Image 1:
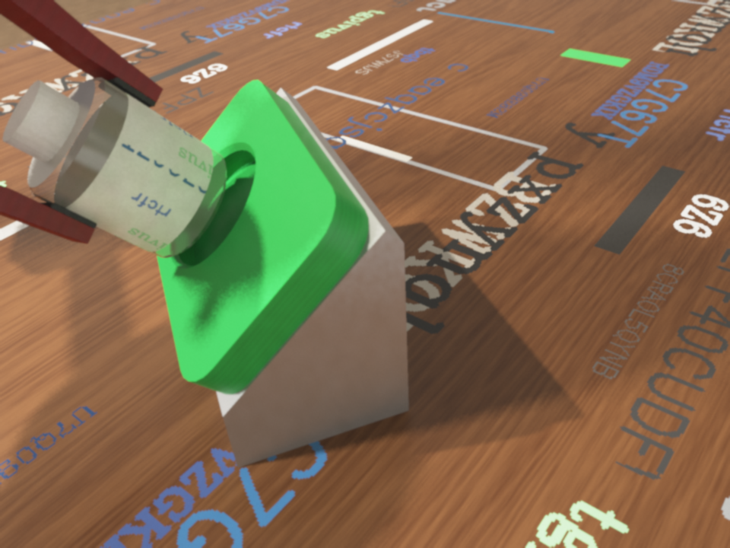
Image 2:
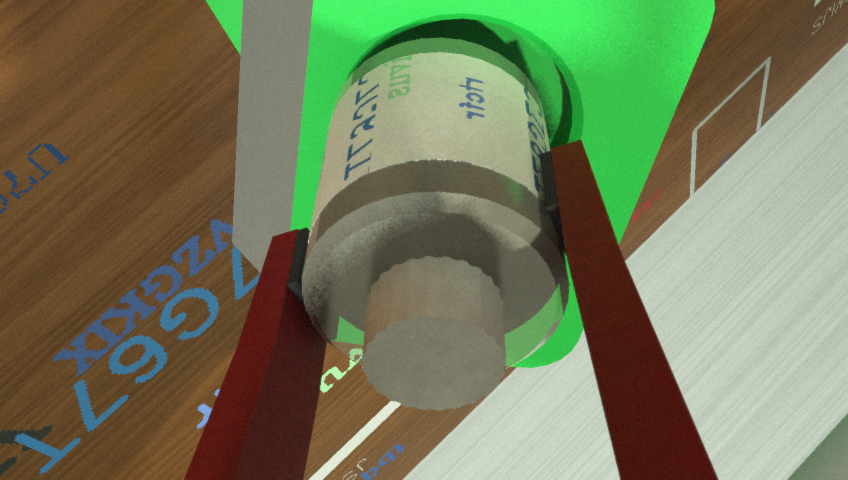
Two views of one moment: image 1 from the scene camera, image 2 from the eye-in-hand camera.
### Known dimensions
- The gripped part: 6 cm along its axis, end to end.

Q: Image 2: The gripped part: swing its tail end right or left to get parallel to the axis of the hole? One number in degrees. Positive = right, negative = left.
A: -1
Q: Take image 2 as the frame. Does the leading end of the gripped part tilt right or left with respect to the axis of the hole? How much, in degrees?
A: left, 1°
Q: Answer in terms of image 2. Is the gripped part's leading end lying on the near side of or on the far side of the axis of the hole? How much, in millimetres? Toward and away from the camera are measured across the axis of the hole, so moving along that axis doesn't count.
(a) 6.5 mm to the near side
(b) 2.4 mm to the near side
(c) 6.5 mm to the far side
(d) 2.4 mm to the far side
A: b
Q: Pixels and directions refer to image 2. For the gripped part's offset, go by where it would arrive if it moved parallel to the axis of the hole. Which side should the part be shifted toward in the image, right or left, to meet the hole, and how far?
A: Right, 4.2 mm
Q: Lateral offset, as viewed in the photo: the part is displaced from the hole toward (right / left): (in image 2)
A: Left
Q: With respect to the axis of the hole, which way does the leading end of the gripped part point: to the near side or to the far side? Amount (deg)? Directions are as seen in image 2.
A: near side, 1°
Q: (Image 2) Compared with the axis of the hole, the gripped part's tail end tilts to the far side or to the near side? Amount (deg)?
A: far side, 1°
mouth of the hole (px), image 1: x=210, y=204
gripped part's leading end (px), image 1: x=192, y=206
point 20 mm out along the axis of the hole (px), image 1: x=160, y=175
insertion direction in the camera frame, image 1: [0.68, 0.40, 0.61]
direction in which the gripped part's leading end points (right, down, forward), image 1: [0.66, 0.40, 0.63]
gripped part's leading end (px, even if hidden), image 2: x=437, y=128
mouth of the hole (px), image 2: x=459, y=128
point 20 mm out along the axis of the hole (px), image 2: x=459, y=187
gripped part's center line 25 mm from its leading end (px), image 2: x=436, y=210
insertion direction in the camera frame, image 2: [0.03, -0.64, 0.77]
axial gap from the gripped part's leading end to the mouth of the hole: 4.0 mm
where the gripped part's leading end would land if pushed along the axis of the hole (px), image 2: x=438, y=117
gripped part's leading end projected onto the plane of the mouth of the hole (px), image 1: x=202, y=211
